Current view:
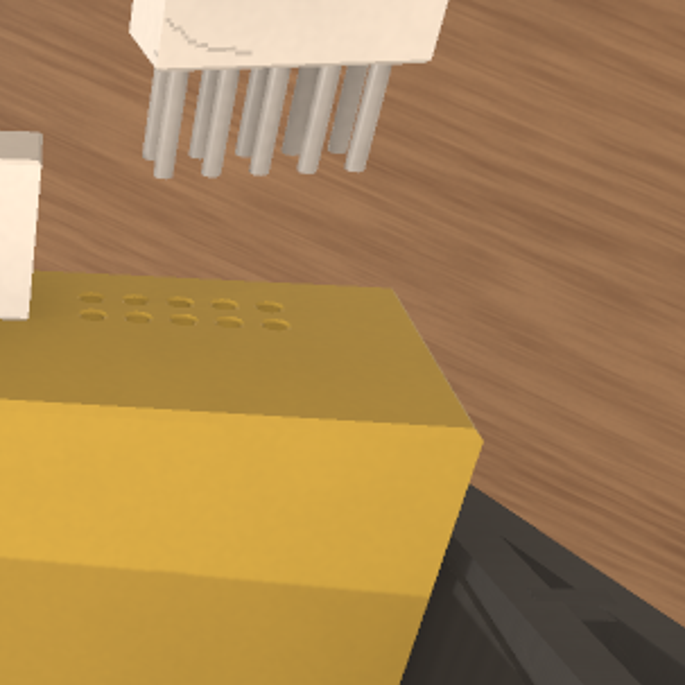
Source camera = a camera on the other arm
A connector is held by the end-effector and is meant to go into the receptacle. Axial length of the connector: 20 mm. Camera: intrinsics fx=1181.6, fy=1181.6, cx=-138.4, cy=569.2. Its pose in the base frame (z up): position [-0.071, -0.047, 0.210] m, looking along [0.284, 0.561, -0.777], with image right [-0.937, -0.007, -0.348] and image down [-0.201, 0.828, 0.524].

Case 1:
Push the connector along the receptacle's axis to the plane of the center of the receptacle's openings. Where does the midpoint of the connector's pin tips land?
(223, 312)
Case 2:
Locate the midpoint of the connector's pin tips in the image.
(251, 162)
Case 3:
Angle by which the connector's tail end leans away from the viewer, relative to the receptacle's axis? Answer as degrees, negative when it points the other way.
-5
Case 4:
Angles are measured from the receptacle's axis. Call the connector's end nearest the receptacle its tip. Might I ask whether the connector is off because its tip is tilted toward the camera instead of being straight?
No
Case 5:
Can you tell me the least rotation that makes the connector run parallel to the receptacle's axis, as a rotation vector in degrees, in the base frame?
[5, 0, 1]
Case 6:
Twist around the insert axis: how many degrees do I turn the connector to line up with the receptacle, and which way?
11°, clockwise
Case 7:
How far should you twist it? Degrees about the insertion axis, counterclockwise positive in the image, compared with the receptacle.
-11
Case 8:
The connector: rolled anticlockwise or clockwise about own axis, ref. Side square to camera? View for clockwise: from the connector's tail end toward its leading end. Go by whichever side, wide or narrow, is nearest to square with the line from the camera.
anticlockwise
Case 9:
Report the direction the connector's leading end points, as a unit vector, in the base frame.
[0.02, 0.99, -0.11]
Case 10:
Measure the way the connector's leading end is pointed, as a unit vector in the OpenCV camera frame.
[0.02, 0.76, 0.65]
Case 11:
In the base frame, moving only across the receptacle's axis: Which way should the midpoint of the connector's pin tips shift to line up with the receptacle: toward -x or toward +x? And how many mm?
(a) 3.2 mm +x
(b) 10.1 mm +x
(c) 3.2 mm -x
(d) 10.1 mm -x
a
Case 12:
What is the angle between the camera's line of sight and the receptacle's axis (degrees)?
68
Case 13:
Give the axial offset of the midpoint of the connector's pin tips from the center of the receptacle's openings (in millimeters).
11.7
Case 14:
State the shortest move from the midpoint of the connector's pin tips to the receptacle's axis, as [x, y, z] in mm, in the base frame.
[3.2, 0.0, 0.9]
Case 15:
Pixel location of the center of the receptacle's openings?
(181, 310)
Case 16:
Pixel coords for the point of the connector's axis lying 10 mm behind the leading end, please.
(280, 17)
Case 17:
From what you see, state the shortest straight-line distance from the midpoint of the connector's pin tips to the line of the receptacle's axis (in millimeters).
3.3
